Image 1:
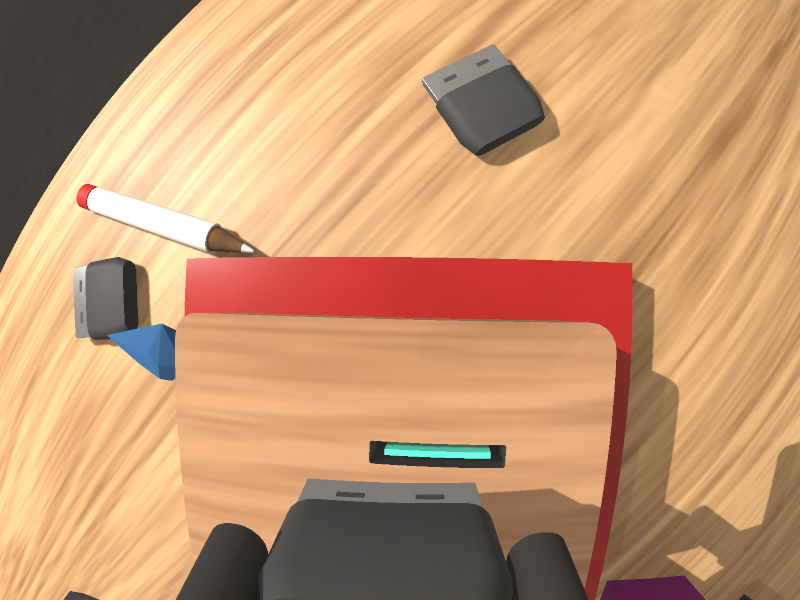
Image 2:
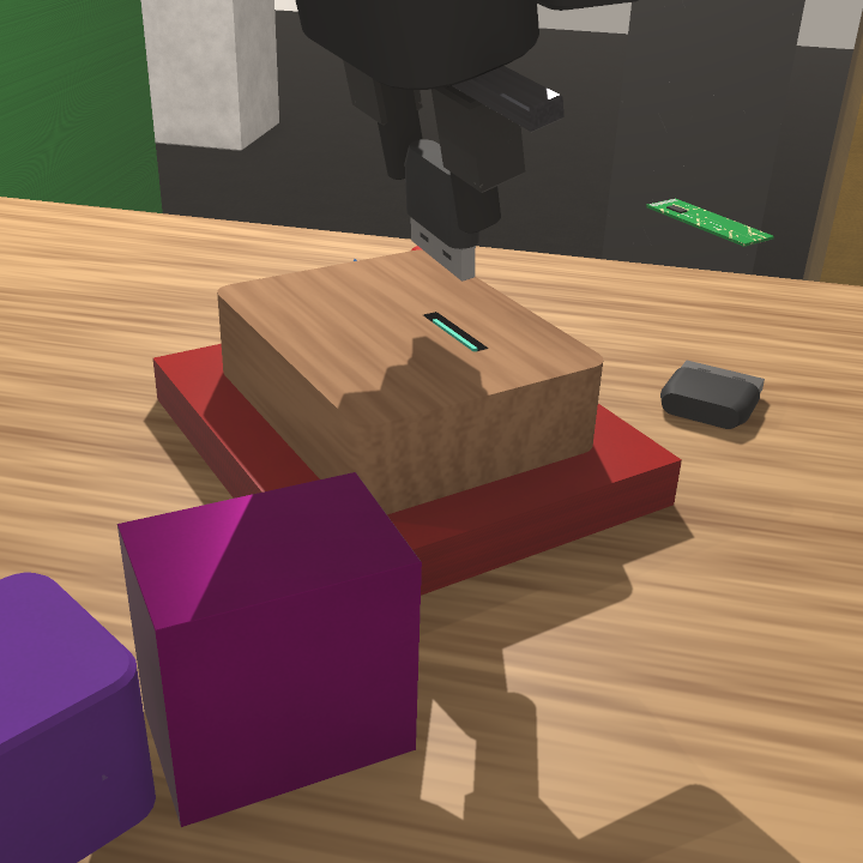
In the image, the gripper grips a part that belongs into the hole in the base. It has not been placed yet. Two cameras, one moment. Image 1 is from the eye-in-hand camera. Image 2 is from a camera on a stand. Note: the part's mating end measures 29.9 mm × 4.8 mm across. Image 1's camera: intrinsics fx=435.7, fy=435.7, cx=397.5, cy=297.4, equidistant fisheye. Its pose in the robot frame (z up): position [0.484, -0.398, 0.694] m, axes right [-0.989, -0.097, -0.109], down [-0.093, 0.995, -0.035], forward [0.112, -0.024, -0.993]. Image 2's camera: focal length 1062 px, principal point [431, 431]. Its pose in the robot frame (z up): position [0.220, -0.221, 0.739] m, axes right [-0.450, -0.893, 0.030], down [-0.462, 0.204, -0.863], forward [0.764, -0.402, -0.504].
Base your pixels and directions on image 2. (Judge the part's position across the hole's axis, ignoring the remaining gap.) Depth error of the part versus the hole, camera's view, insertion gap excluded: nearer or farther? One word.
farther
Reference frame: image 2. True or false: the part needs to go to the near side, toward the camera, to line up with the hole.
True
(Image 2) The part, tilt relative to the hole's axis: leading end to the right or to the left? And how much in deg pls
Right, 3°
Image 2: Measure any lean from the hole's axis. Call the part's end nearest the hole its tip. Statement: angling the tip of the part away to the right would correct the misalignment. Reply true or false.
false
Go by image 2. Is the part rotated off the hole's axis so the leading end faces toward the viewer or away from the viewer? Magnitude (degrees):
Away, 8°
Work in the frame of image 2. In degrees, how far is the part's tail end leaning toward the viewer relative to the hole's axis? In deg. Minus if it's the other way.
8
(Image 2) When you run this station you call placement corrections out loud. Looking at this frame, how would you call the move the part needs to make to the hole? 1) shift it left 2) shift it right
2
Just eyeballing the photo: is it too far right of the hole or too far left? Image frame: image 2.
It's too far left.
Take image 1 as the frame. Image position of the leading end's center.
[390, 493]
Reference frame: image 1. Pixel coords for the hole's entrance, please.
[437, 455]
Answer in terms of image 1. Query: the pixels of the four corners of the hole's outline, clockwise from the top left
[369, 440], [506, 445], [504, 468], [369, 463]
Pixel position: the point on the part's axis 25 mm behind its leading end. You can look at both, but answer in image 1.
[385, 586]
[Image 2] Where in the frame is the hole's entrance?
[454, 331]
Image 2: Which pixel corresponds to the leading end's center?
[442, 258]
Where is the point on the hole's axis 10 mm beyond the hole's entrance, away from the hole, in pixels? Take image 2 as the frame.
[455, 301]
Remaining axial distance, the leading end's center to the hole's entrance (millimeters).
21 mm
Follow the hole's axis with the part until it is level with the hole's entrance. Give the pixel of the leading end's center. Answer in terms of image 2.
[440, 322]
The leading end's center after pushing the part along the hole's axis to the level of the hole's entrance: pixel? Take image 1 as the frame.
[402, 456]
